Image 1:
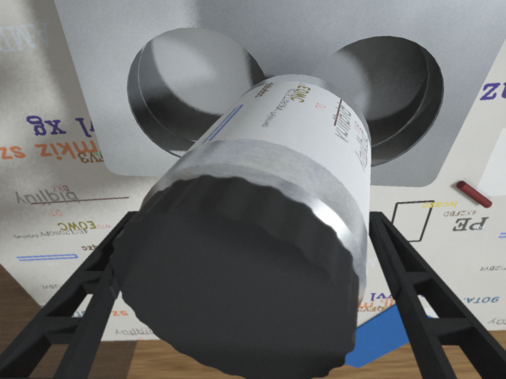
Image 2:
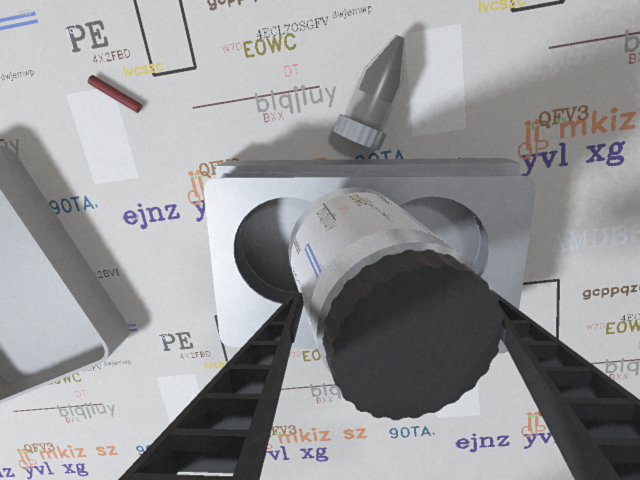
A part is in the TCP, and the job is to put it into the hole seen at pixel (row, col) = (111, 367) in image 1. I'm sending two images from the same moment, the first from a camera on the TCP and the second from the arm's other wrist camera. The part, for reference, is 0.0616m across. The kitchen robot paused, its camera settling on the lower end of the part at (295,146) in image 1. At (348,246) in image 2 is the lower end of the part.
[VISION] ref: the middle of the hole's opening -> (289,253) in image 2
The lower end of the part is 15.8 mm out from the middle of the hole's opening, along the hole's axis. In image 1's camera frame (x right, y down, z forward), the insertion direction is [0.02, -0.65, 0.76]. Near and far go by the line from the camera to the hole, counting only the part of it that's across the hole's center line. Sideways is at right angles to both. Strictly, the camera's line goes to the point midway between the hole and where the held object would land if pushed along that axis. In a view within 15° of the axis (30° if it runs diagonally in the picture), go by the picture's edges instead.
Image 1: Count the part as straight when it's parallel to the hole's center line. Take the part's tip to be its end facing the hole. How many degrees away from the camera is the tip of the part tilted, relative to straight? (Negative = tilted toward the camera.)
11°
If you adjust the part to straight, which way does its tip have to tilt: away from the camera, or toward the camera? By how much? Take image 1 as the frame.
Toward the camera, 11 degrees
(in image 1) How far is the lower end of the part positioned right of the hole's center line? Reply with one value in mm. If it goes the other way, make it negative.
-33.7
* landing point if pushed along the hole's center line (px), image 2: (349,236)
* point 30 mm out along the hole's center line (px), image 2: (280,274)
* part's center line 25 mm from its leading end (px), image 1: (282,176)
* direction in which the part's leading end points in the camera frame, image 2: [-0.20, -0.37, 0.91]
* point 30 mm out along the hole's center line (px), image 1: (387,147)
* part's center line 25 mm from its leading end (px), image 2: (363,267)
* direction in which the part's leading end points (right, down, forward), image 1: [0.29, -0.55, 0.78]
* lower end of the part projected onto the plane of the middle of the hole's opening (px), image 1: (292,128)
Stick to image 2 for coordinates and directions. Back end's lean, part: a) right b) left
a
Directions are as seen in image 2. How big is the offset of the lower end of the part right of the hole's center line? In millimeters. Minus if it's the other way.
29.3
